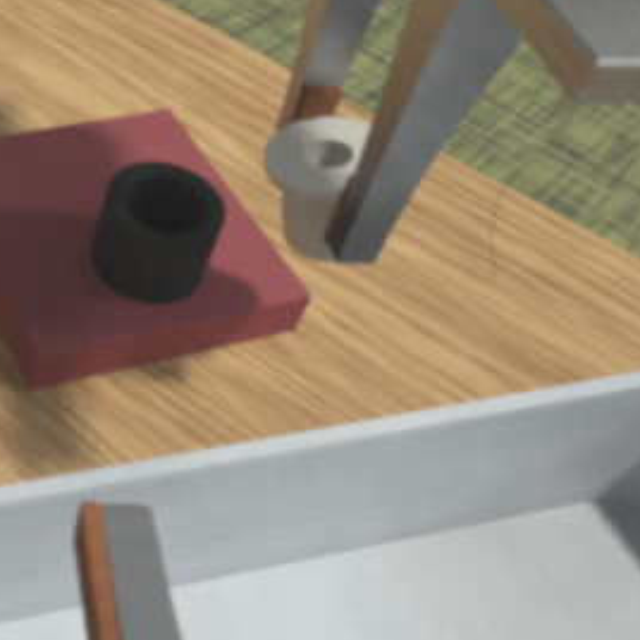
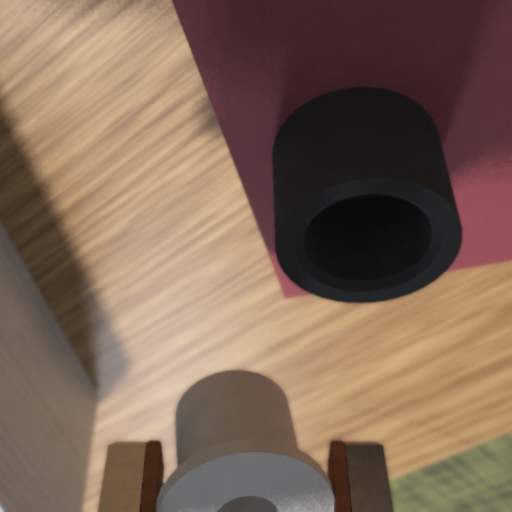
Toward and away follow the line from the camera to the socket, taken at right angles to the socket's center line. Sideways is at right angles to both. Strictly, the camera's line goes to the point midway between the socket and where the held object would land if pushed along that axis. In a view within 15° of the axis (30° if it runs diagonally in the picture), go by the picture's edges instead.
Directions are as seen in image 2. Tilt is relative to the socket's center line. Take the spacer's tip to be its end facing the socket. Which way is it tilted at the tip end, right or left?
left

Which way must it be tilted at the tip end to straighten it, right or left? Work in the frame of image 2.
right

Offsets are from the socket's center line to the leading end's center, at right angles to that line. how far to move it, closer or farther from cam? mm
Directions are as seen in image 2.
closer, 22 mm

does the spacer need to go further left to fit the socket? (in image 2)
no

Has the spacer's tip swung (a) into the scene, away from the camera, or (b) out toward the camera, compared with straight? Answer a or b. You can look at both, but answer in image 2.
a

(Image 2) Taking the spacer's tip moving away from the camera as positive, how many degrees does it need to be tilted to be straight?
-17°
